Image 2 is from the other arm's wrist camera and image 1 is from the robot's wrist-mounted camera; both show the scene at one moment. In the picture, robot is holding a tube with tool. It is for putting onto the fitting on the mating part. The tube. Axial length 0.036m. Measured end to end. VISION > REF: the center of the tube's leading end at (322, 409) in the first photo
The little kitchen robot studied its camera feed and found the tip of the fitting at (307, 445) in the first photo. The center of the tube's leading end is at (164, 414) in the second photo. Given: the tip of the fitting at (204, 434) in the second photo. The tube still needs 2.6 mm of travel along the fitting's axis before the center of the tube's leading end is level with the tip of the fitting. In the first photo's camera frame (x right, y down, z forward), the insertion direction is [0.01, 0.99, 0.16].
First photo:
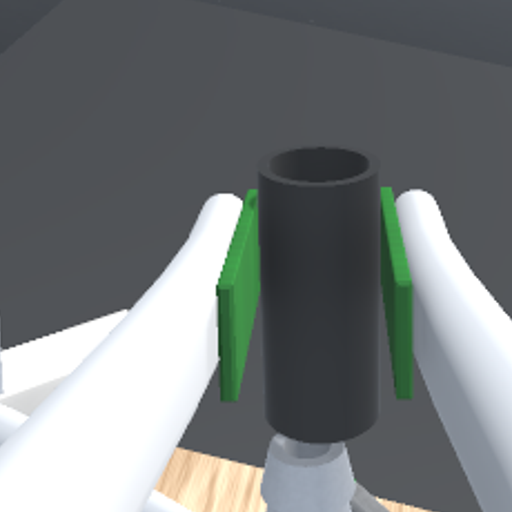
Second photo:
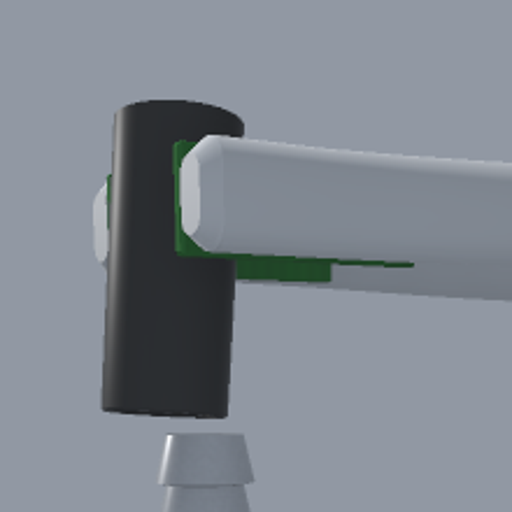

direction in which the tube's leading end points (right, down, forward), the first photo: [0.01, 0.97, 0.23]
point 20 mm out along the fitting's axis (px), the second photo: (202, 276)
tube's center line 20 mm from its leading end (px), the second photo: (172, 256)
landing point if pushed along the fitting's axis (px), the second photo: (164, 434)
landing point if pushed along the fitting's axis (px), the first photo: (322, 426)
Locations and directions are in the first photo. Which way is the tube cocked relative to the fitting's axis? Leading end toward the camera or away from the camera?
away
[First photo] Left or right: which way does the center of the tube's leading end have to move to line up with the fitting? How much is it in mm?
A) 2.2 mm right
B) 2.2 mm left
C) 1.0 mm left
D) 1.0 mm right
B
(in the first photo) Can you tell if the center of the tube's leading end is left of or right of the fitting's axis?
right
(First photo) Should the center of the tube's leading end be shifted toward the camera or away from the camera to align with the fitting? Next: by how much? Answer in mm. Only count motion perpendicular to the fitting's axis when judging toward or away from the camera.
toward, 4.7 mm
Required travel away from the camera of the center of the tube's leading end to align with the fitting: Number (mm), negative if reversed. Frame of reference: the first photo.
-4.7
